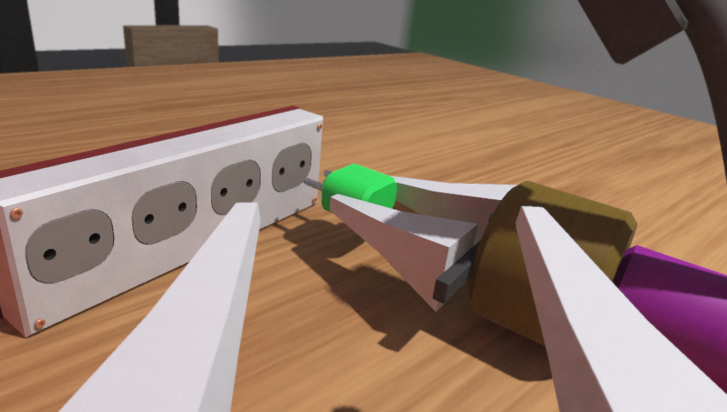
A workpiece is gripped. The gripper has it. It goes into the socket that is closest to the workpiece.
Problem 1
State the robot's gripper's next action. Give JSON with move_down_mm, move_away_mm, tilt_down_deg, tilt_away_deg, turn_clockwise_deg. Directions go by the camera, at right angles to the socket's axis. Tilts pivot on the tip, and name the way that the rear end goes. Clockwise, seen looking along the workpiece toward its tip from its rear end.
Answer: {"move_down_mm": 0.0, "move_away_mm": 0.1, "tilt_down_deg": 0, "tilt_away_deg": 0, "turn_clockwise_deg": 0}

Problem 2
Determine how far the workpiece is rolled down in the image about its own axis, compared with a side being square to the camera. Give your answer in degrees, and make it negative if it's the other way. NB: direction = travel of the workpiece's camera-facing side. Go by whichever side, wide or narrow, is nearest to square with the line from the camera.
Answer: 28

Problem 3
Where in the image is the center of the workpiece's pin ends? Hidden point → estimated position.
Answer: (315, 176)

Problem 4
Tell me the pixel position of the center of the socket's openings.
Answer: (292, 167)

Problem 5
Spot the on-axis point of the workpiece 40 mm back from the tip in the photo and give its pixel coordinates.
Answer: (369, 197)

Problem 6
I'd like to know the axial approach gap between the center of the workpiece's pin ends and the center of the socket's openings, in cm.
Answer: 1.9 cm

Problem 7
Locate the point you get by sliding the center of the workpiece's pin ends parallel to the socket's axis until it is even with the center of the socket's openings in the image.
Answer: (292, 167)

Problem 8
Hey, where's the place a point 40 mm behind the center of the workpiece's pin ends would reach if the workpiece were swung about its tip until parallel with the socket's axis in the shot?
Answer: (369, 197)
